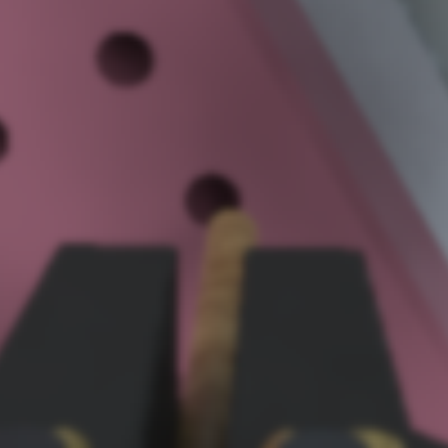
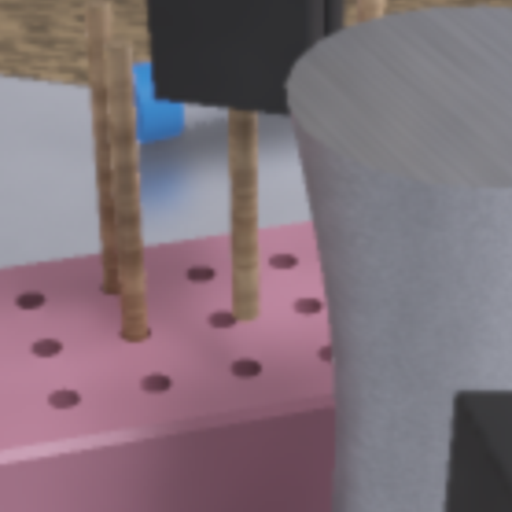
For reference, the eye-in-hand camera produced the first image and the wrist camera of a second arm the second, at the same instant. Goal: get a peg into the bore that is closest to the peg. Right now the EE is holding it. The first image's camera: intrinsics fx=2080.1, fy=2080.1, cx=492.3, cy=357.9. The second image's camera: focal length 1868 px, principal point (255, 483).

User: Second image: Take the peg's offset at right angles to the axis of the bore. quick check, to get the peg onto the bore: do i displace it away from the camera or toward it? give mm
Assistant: away from the camera, 2.4 mm
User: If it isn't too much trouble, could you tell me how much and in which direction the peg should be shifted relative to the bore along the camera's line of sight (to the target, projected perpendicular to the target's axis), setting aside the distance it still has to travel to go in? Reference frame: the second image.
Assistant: 2.4 mm away from the camera
